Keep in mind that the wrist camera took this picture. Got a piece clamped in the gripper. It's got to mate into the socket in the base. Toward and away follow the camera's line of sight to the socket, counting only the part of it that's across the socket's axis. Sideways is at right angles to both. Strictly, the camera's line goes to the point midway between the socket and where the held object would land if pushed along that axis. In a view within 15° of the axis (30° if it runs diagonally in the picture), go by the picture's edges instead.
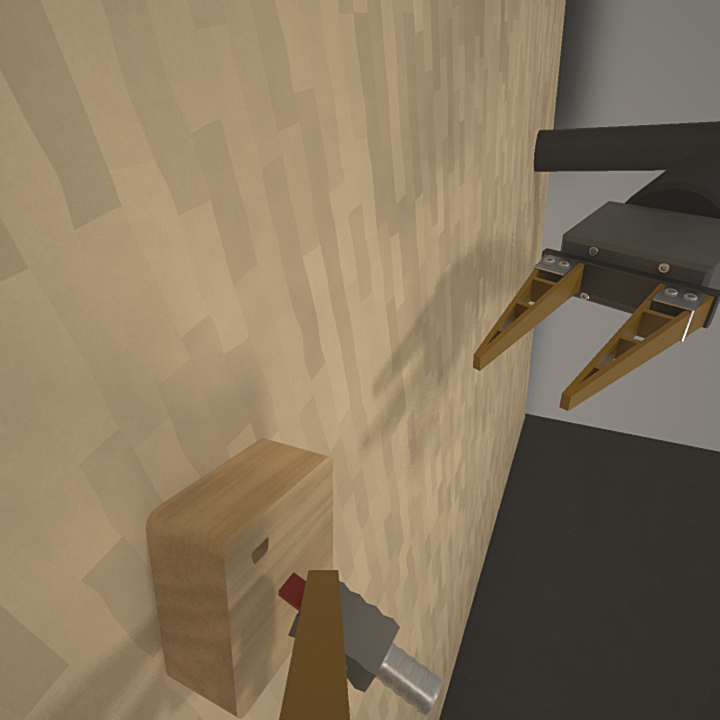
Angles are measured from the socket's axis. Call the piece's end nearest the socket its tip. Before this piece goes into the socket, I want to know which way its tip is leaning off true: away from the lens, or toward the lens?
Toward the lens
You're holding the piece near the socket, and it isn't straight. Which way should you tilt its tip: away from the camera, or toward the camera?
away
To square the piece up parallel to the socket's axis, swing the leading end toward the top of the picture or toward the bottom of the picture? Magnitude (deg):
13° down
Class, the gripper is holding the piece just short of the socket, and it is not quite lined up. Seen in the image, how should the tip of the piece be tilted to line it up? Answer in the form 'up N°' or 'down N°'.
down 13°
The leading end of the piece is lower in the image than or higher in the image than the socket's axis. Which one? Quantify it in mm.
4.9 mm lower
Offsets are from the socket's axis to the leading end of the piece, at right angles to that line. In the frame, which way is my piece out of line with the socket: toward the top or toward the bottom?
bottom
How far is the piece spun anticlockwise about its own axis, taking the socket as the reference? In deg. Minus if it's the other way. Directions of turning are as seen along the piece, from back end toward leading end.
6
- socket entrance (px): [261, 551]
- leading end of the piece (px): [285, 584]
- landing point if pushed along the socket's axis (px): [256, 572]
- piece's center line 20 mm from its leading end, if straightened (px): [355, 615]
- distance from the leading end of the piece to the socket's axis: 5.4 mm
